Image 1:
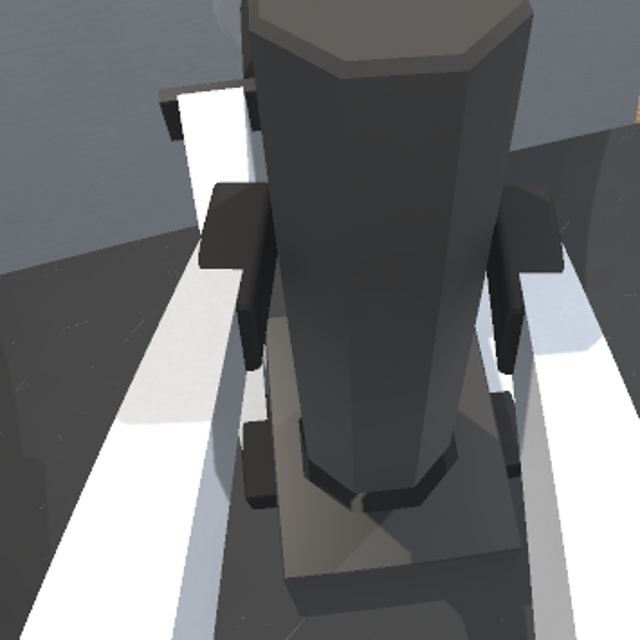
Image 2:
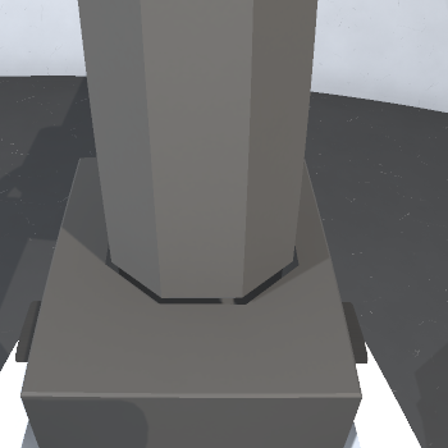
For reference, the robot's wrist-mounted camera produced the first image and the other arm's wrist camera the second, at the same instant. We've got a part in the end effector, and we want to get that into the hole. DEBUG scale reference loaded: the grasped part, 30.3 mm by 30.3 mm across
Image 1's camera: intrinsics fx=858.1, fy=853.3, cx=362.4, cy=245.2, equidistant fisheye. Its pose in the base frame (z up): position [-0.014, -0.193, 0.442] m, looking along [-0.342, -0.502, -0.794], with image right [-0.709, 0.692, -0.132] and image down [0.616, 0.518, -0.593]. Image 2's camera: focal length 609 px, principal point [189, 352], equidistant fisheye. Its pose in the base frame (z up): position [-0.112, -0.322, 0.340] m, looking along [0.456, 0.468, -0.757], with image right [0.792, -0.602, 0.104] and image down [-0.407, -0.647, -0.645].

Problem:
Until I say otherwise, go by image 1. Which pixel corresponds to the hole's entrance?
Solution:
[377, 439]
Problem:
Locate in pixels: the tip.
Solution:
[376, 427]
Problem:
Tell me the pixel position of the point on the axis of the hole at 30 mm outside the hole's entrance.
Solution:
[375, 373]
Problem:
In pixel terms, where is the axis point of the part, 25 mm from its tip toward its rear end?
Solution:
[377, 374]
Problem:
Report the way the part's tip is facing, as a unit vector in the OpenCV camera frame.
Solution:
[0.00, 0.60, 0.80]
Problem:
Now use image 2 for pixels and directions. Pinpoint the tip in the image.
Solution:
[202, 243]
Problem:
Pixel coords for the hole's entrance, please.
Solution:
[201, 238]
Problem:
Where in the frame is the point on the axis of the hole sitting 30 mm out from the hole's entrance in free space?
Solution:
[204, 84]
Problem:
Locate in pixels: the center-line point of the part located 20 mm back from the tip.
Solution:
[200, 143]
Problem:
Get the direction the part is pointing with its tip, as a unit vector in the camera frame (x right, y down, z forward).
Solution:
[0.02, 0.66, 0.75]
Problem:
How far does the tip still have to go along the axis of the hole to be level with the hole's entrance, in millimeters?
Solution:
0.9 mm
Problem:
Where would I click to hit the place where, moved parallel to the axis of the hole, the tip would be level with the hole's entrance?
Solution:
[202, 247]
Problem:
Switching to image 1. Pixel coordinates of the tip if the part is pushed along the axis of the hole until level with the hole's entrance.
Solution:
[376, 429]
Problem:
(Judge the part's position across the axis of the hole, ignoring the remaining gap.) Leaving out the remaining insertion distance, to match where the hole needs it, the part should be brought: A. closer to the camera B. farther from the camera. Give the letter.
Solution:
A
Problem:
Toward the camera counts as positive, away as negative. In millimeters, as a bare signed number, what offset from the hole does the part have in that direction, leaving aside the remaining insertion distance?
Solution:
-2.3
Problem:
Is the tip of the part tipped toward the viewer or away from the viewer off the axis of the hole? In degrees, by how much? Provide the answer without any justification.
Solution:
1° away
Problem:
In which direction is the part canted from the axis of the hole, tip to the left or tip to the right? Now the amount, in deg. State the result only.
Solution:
1° left
